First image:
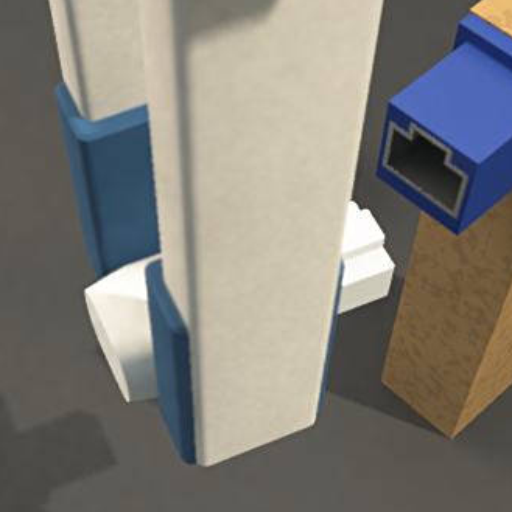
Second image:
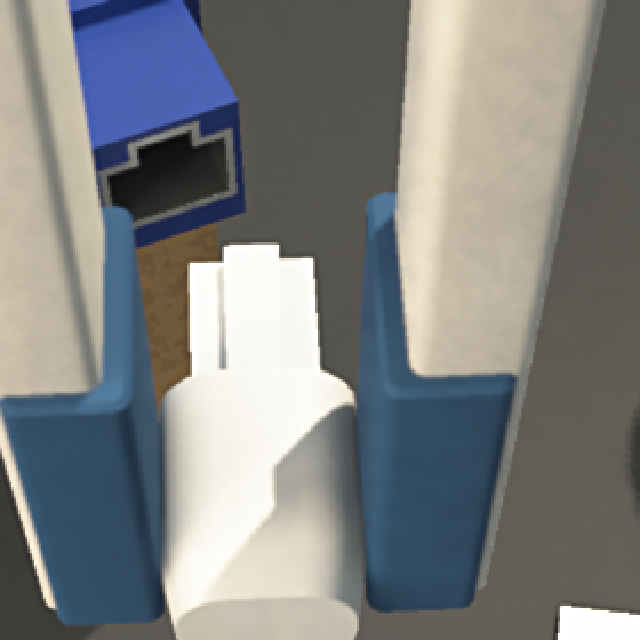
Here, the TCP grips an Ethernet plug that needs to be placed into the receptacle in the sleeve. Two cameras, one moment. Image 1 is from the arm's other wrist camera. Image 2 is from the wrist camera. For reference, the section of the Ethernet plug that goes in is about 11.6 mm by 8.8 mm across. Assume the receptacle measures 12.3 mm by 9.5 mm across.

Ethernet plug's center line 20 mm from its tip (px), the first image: (235, 298)
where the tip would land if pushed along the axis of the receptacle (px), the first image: (439, 192)

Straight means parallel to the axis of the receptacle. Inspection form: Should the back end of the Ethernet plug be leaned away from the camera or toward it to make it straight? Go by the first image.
The back end should be leaned 9° toward the camera.
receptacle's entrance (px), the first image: (423, 170)
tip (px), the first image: (371, 248)
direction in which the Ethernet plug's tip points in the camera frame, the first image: [0.92, -0.36, 0.14]
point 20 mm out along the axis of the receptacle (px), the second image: (243, 329)
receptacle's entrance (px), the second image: (169, 183)
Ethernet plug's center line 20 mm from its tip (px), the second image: (259, 454)
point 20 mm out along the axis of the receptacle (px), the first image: (321, 252)
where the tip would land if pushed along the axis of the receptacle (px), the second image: (201, 186)

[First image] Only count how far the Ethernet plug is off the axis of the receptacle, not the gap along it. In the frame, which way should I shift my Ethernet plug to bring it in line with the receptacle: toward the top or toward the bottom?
top

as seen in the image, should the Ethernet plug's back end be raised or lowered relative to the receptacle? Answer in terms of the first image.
it should be lowered.

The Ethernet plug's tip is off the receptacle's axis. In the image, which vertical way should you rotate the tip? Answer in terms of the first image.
Up
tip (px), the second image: (251, 282)
